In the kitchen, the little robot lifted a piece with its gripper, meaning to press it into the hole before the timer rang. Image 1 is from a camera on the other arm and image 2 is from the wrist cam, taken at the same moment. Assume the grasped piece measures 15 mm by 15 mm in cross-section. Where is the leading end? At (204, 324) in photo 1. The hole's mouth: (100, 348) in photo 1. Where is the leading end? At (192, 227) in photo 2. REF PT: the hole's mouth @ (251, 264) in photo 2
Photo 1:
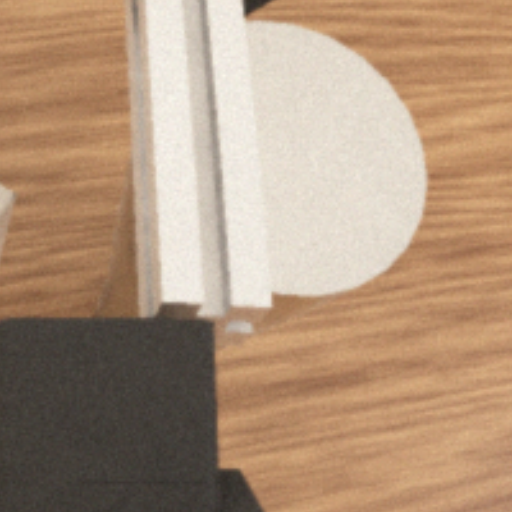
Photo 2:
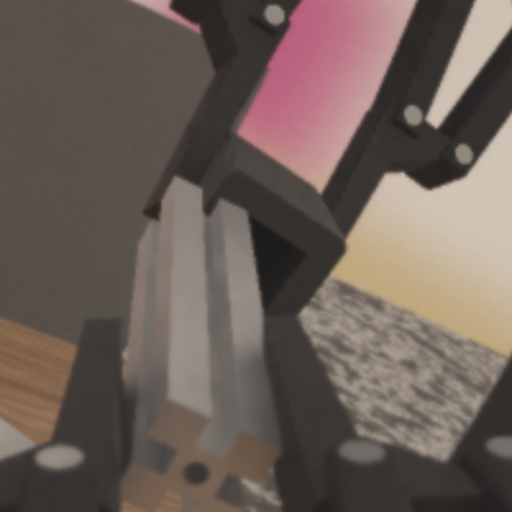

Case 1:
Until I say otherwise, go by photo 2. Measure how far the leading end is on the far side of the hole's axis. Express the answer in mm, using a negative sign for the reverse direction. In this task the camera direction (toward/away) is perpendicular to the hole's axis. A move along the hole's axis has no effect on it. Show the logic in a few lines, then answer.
Photo 2: leading end at (192, 227), hole at (251, 264)
Photo 1: leading end at (204, 324), hole at (100, 348)
Let g be the gap along the axis, d the offset away from photo 2's camera, and s the offset to the right in photo 2
s ≈ -9.7 mm
In photo 2 it looks -9.4 mm out along the axis: 0.32 g + 0.94 d + 0.07 s = -9.4
In photo 1 it looks 3.2 mm out along the axis: 0.96 g - 0.19 d + 0.22 s = 3.2
Solving: g = 3.5 mm, d = -10.5 mm
Final answer: -10.5
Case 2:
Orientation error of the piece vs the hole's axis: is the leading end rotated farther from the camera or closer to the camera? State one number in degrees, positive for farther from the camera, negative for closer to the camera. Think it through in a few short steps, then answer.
Leading end at (192, 227)
50 mm back along its center line: (194, 341)
If it were straight, that would be at (203, 324)
The difference has a component of 16.1 px farther from the camera
At about 6.4 px/mm, that's 16.1 / 6.4 = 2.5 mm
Its rear end leans asin(2.5 / 50) = 3° that way, so its leading end points closer to the camera
Final answer: -3
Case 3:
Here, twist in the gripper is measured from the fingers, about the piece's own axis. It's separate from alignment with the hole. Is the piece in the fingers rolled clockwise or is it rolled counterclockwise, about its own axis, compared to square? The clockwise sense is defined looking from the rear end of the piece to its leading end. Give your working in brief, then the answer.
Across its leading end, its midline runs from (156, 210) to (228, 244)
Square in the fingers, that would run from (152, 227) to (232, 227)
So it's rolled about 27° clockwise
Final answer: Clockwise
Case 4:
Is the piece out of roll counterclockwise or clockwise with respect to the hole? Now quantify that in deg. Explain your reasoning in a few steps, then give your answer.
Across its leading end, its midline runs from (156, 210) to (228, 244)
Matched to the hole, that would run from (159, 206) to (225, 248)
So it's rolled about 7° counterclockwise
Final answer: Counterclockwise, 7 degrees
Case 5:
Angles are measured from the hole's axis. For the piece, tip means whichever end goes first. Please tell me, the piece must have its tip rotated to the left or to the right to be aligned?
To the left.
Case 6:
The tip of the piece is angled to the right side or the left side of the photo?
It is angled to the right side.
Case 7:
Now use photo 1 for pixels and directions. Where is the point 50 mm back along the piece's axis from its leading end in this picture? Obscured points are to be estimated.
(183, 31)
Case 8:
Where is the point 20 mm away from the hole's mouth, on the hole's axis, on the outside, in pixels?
(98, 215)
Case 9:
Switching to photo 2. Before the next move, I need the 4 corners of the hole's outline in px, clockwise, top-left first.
(242, 210), (307, 253), (261, 316), (196, 274)
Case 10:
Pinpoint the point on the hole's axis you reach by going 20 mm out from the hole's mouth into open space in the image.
(261, 299)
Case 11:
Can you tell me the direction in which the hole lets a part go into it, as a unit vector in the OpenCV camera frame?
[-0.01, -0.41, 0.91]
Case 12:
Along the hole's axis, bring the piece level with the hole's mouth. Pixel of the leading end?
(191, 222)
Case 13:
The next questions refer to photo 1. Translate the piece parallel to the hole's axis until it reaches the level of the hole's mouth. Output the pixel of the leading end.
(205, 348)
